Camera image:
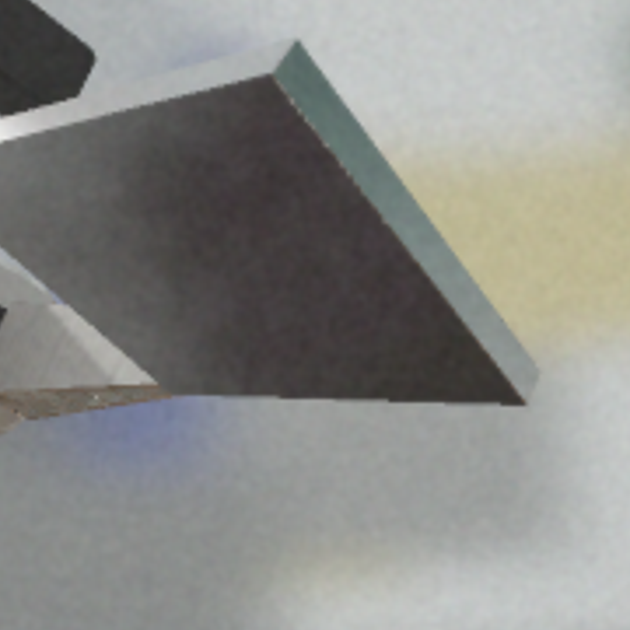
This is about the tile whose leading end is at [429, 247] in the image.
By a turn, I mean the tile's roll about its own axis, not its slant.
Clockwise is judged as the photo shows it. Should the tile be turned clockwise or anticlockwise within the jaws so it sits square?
anticlockwise
